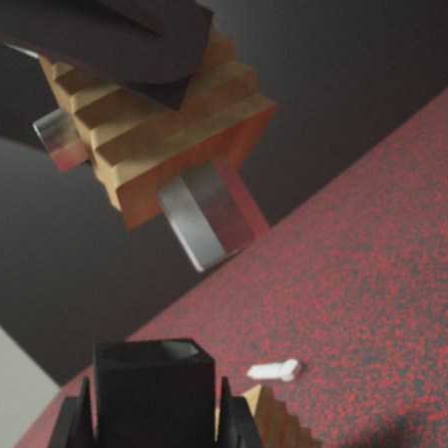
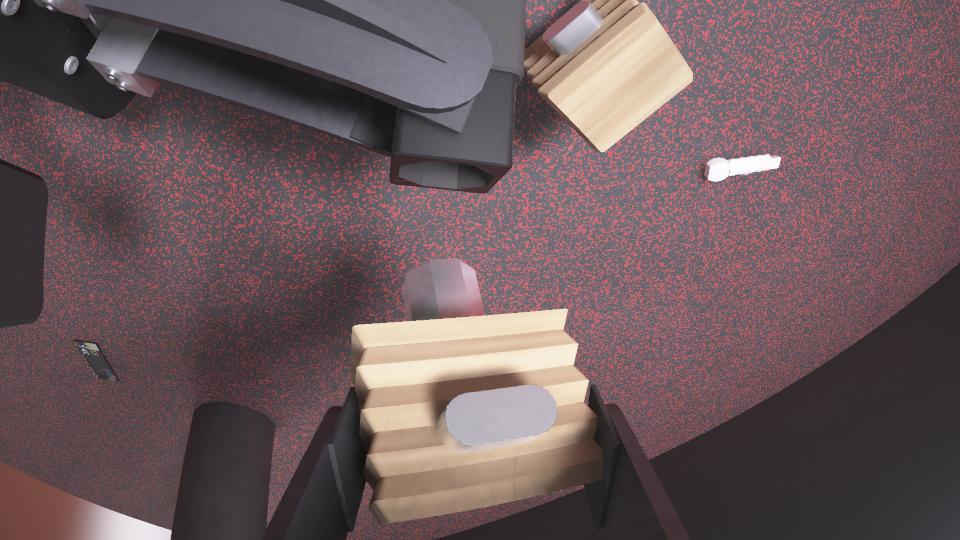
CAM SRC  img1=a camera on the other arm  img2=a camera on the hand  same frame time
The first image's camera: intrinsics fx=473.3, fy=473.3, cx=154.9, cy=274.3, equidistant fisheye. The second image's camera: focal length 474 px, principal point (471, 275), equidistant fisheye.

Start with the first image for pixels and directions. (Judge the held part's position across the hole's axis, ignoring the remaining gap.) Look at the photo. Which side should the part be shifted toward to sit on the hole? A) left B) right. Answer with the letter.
A

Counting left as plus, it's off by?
-18.7 mm

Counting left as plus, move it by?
18.7 mm

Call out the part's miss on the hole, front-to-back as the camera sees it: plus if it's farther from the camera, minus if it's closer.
+6.2 mm

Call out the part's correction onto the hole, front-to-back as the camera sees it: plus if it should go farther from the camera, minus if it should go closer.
-6.2 mm

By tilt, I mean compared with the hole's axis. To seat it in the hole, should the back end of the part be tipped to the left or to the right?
right

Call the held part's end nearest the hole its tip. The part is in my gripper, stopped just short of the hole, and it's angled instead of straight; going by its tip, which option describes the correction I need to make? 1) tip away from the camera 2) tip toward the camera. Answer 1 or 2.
1
